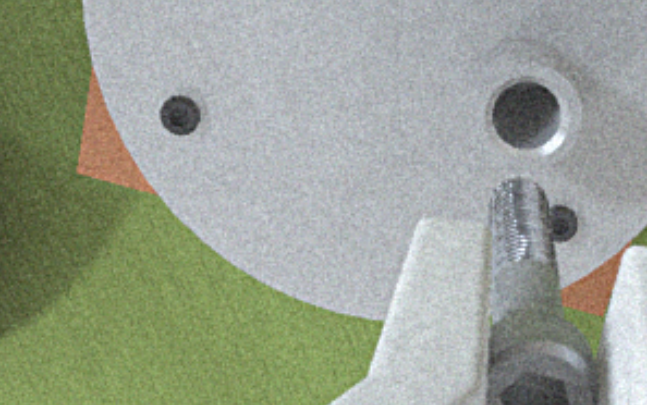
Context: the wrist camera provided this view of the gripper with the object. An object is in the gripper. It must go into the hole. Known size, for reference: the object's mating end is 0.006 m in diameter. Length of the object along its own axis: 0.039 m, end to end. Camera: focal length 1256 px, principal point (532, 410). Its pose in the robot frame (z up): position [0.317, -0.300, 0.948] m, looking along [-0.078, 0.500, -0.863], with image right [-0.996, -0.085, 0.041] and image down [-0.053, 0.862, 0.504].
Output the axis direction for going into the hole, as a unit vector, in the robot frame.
[0.00, 0.00, -1.00]
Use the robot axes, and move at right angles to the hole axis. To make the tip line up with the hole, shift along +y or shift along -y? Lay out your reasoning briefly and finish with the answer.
Move right ≈ 1.8 mm, along [-0.98, -0.18, 0.00]
Move to the far side ≈ -3.7 mm, along [-0.18, 0.98, 0.00]
y: 1.8 × -0.18 + -3.7 × 0.98 = -4.0 mm
Answer: -y
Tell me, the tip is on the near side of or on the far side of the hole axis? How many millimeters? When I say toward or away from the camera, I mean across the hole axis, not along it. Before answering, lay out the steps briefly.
Tip at (518, 205), hole at (527, 118)
Gap along the axis ≈ 15.3 mm
Pushed straight in, it lands at (514, 153)
Its miss has a component of 33.9 px to the far side
Scale that way ≈ 9.04 px/mm
Offset = 33.9 / 9.04 = 3.8 mm
Answer: 3.8 mm to the far side
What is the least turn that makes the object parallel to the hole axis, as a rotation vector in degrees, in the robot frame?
[0, 0, 0]
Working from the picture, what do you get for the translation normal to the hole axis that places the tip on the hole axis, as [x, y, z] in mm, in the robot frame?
[-1.1, -4.0, 0.0]
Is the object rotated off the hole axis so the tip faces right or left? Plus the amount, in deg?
0 deg
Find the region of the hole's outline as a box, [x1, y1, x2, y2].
[492, 84, 561, 152]
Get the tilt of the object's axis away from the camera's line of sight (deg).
21
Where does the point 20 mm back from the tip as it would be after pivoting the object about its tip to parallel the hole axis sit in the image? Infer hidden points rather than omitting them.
(525, 291)
